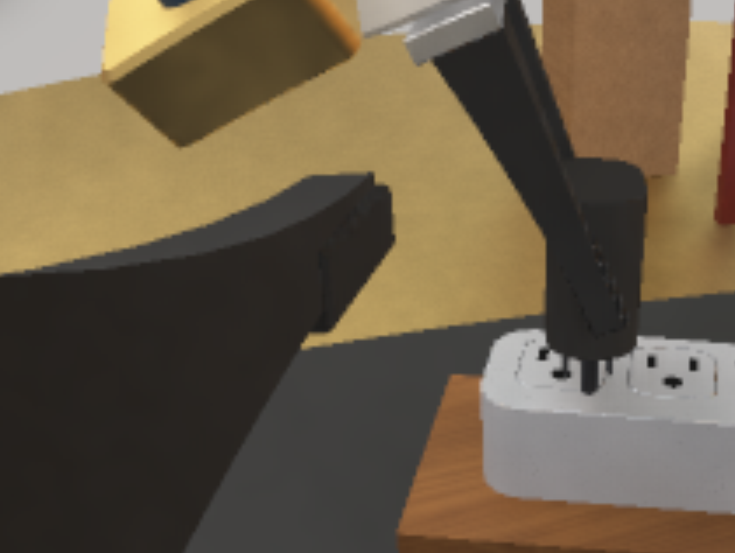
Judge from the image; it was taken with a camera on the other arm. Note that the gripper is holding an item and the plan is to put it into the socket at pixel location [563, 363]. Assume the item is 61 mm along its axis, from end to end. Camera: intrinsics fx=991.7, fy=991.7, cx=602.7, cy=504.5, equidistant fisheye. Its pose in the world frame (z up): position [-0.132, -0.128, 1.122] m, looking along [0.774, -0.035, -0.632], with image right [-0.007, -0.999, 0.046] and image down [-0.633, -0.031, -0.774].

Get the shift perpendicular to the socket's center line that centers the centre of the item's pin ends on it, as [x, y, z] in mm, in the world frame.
[14.0, 7.4, 0.0]

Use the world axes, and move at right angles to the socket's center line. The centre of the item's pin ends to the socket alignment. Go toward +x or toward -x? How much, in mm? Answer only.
14 mm +x

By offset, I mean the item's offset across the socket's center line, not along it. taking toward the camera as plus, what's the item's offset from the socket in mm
+14 mm

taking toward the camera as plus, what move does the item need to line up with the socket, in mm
-14 mm

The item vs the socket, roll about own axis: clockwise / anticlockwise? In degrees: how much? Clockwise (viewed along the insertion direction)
Hard to tell from this view: probably between 6° clockwise and 23° anticlockwise. I'd look again from closer, or from another side.

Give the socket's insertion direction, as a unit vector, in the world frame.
[0.00, 0.00, -1.00]

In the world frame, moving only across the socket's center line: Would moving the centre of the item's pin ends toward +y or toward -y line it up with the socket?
+y

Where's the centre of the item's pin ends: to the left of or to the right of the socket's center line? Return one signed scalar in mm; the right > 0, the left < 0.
7

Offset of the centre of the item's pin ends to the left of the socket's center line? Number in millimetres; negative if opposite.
-7

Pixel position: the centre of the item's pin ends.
x=587, y=379

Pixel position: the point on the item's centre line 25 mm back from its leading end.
x=591, y=302

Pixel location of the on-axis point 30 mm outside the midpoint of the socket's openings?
x=565, y=273

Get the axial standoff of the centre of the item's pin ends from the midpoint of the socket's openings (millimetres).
3

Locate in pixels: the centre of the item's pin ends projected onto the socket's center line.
x=563, y=354

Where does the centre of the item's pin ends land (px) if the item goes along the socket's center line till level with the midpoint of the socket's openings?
x=587, y=389
